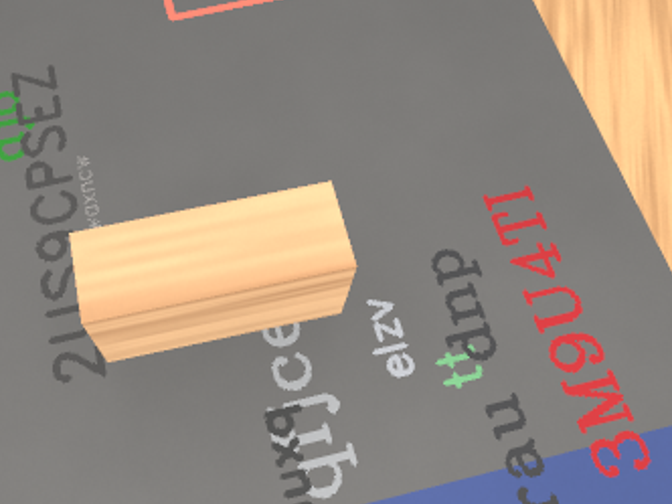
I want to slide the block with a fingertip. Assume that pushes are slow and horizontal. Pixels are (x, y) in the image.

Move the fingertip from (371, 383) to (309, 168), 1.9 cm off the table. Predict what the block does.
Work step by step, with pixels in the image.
In the image, it goes mostly up.
The center of mass is at (214, 275). Projected to the push's height, it's at (213, 271).
The push's line passes right of the center of mass.
Pushing up, right of the center of mass, turns it counterclockwise.
Answer: It slides, and turns counterclockwise by about 55° (seen from above).
